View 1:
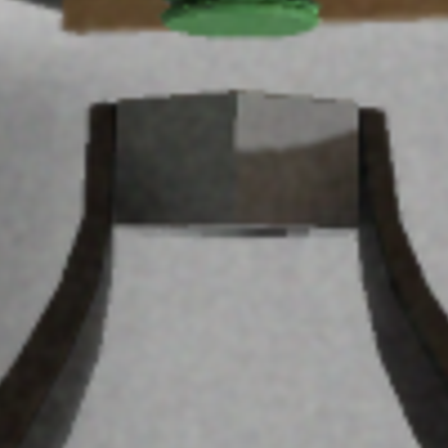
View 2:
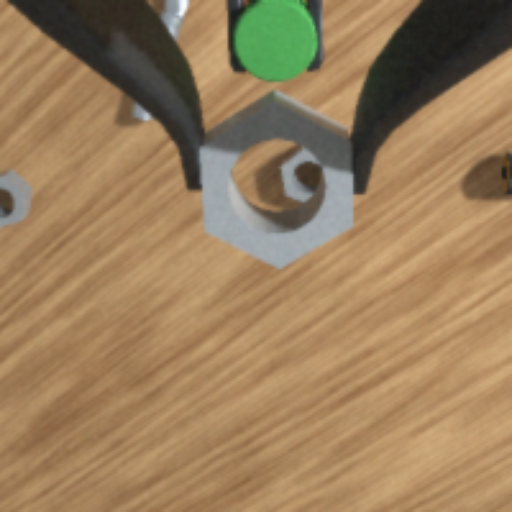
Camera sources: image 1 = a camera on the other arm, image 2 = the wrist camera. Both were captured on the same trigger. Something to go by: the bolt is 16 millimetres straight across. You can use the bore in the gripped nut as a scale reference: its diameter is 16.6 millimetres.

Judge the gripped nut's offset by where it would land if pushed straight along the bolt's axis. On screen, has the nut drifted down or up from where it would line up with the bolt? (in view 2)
Down
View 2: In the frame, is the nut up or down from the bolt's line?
It's down from the line in the frame.
